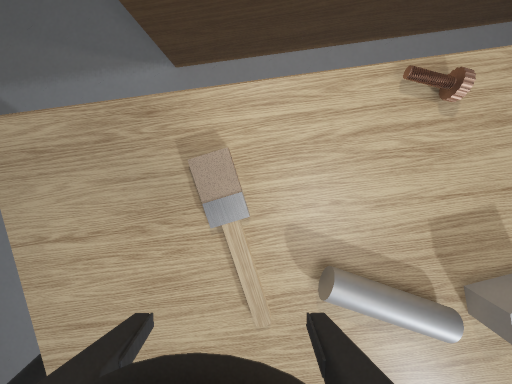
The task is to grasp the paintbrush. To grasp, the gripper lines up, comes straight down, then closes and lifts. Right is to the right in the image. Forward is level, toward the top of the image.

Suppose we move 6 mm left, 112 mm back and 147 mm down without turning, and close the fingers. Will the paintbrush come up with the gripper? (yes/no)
no

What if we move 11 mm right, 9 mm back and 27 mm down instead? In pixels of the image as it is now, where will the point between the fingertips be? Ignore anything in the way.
(256, 301)

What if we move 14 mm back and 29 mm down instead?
(235, 307)

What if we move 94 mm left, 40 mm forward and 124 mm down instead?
(140, 189)

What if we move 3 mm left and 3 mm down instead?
(225, 314)

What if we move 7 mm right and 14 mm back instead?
(246, 348)

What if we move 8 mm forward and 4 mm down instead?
(230, 297)

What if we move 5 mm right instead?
(241, 319)

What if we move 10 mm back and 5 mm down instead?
(231, 332)
